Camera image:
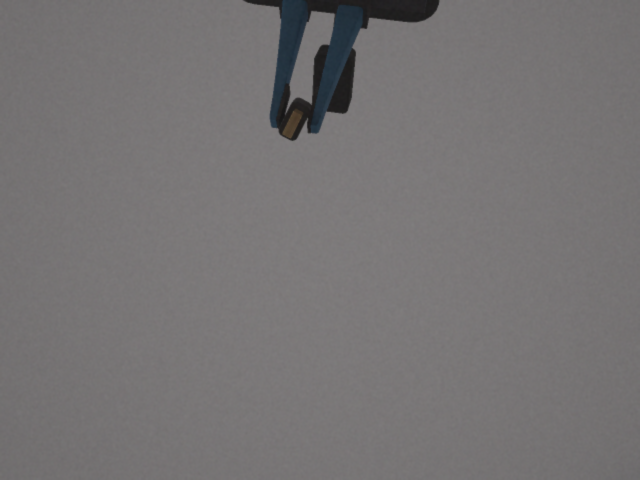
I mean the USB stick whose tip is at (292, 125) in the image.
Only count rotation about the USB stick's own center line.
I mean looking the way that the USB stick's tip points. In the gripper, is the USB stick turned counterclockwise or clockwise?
Counterclockwise

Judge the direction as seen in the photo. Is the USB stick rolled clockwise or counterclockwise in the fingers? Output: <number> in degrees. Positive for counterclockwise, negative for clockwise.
-21

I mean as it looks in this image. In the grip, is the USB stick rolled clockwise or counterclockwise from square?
Clockwise
